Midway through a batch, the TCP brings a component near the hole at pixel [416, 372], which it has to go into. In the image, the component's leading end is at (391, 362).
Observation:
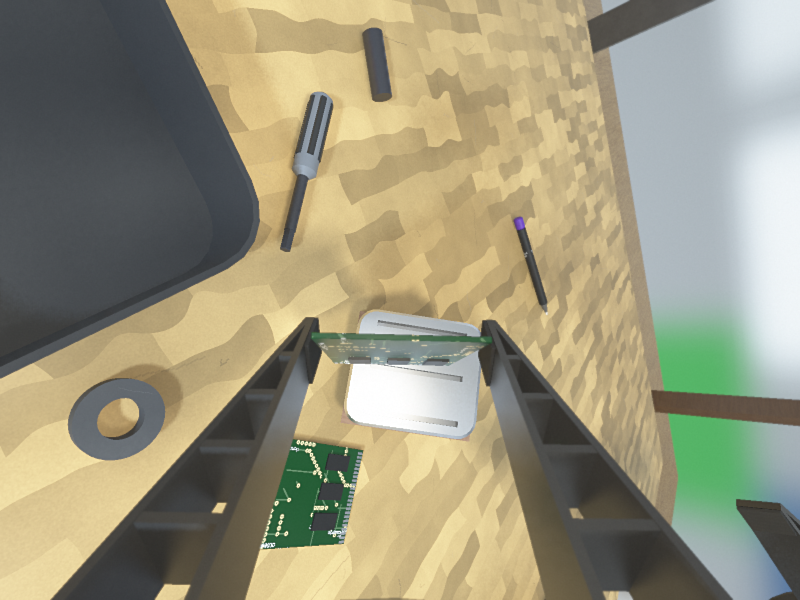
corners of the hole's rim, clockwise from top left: (371, 362), (462, 376), (462, 382), (370, 368)
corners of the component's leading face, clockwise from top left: (335, 359), (447, 362), (447, 365), (335, 363)
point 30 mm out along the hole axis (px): (423, 366)
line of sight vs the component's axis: 6°
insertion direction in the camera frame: [-0.07, 0.24, 0.97]
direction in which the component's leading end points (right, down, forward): [-0.06, 0.24, 0.97]
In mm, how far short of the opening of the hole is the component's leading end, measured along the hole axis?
Hard to tell from nearly end-on: roughly 36 to 59 mm. A side view would settle it.
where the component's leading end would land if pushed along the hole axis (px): (387, 371)
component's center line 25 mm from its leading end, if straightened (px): (395, 355)
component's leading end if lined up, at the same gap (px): (427, 363)
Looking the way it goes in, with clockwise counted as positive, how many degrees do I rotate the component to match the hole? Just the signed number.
+7
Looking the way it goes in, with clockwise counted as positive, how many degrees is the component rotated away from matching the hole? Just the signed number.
-7
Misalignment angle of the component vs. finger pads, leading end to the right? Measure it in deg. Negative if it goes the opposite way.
-4
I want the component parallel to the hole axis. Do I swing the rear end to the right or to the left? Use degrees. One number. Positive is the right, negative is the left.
0
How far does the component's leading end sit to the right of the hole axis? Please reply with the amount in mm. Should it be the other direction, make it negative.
-15.0
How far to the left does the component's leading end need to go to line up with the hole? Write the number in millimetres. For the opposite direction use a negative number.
-15.0
